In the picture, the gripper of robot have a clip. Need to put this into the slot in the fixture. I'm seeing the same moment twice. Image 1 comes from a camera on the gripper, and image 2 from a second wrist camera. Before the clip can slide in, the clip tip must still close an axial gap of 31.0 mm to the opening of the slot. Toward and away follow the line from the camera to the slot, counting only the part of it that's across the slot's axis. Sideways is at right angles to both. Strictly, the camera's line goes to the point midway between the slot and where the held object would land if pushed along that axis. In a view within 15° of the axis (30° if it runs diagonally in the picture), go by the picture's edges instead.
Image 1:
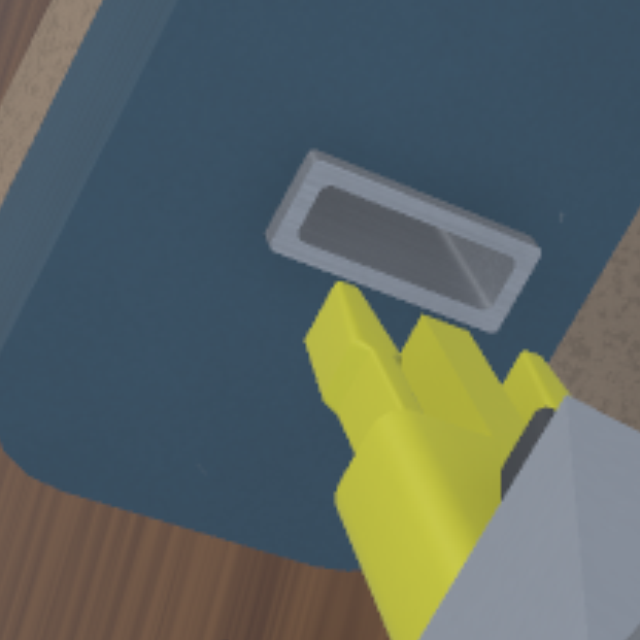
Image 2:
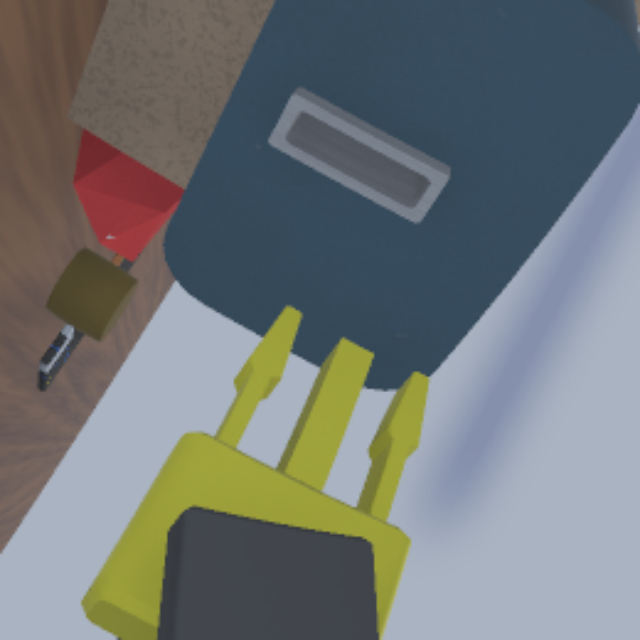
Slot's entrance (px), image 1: [409, 249]
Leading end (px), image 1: [426, 350]
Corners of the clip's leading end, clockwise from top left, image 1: [336, 279], [544, 357], [510, 416], [302, 342]
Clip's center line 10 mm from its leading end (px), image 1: [463, 416]
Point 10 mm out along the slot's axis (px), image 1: [437, 300]
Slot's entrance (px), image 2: [357, 160]
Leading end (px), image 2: [349, 356]
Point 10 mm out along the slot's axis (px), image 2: [338, 199]
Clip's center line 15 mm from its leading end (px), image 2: [310, 452]
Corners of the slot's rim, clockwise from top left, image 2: [299, 108], [433, 180], [413, 210], [282, 140]
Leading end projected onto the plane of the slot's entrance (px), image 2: [404, 209]
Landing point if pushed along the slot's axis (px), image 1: [338, 181]

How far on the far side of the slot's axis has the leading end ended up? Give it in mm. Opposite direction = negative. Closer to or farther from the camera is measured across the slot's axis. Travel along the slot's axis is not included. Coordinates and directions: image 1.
-9.7

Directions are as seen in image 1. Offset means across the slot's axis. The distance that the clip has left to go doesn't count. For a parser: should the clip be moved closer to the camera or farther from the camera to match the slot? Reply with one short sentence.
It should be moved farther from the camera.

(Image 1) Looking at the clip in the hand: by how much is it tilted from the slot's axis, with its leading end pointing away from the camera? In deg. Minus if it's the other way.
1

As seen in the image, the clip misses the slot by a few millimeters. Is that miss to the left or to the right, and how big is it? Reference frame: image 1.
To the left, 2.7 mm

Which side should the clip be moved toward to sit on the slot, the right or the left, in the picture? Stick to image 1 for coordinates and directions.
right

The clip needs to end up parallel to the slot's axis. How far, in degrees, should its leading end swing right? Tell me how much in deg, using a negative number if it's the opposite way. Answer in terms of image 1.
1
